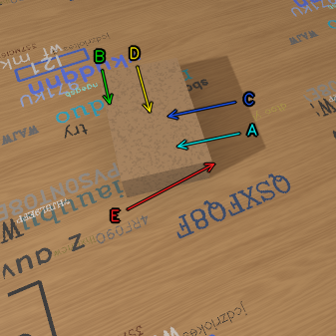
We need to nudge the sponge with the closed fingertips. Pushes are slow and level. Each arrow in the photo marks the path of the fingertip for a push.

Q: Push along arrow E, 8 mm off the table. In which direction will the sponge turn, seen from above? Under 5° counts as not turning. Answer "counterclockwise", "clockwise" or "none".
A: counterclockwise
